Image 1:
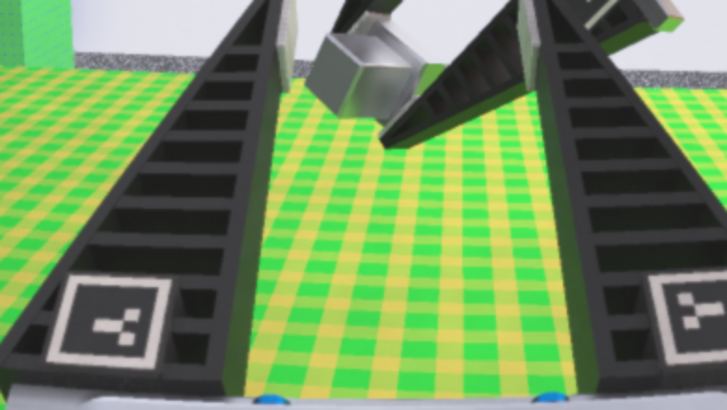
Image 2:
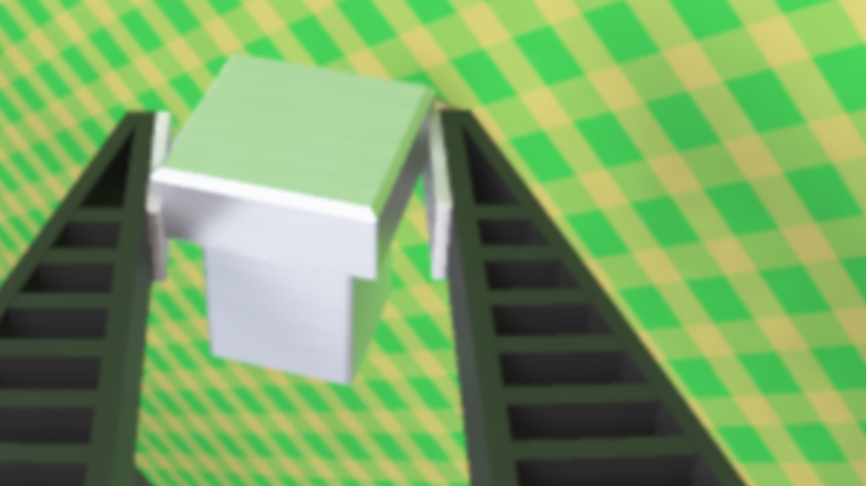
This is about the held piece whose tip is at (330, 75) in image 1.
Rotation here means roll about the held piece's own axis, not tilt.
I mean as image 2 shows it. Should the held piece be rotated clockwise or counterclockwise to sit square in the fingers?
Counterclockwise

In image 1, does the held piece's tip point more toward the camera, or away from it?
Toward

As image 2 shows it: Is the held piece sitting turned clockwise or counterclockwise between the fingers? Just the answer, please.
Clockwise
